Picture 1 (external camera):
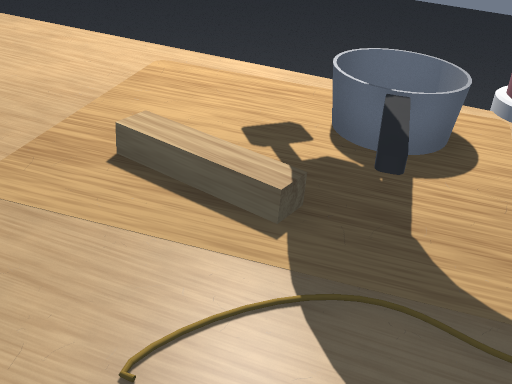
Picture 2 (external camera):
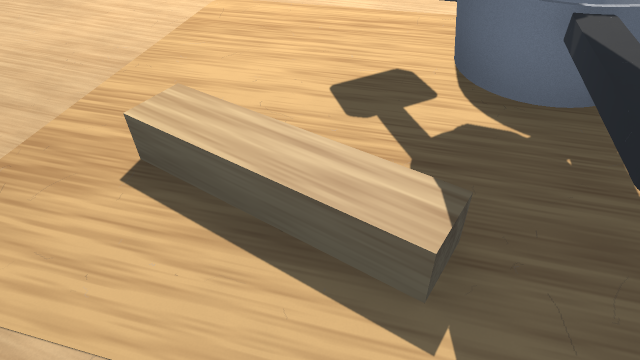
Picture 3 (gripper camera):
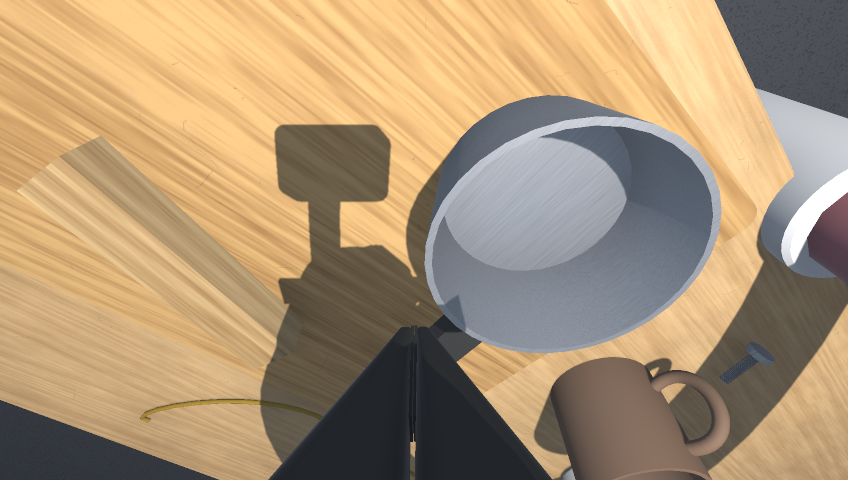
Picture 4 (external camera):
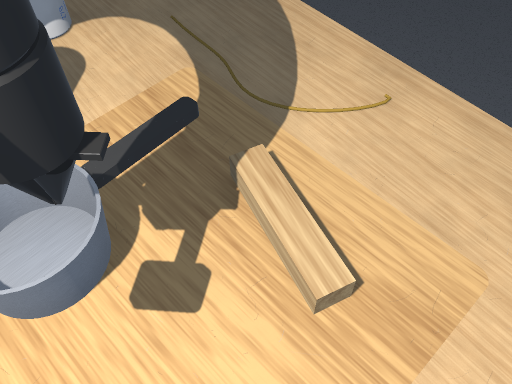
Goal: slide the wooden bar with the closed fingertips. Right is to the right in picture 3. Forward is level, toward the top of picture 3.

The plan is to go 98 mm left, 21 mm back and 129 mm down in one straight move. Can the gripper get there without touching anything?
Yes.
